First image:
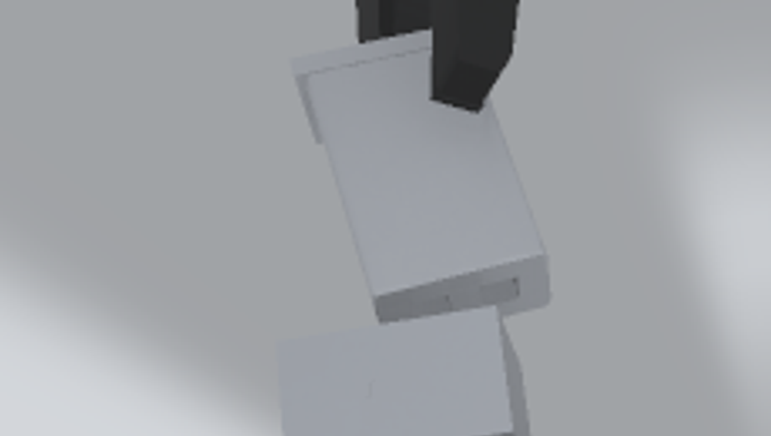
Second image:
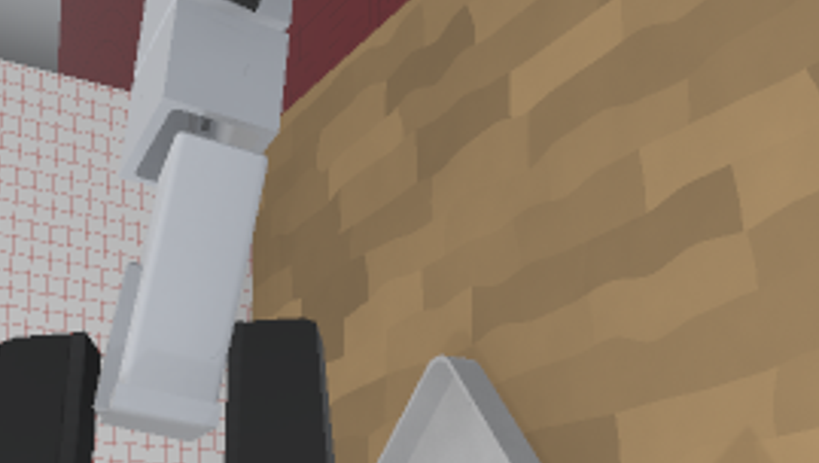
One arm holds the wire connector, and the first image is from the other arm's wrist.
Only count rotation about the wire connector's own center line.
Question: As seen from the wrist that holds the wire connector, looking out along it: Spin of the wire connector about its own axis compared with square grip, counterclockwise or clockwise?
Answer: clockwise

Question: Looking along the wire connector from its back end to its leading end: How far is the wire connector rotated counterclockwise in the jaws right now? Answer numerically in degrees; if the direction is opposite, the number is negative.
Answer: -22

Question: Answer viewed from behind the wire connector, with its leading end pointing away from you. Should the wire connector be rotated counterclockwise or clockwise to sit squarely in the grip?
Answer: counterclockwise

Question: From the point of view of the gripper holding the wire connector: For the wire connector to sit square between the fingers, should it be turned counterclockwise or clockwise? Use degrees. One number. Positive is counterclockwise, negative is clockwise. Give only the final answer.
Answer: 22
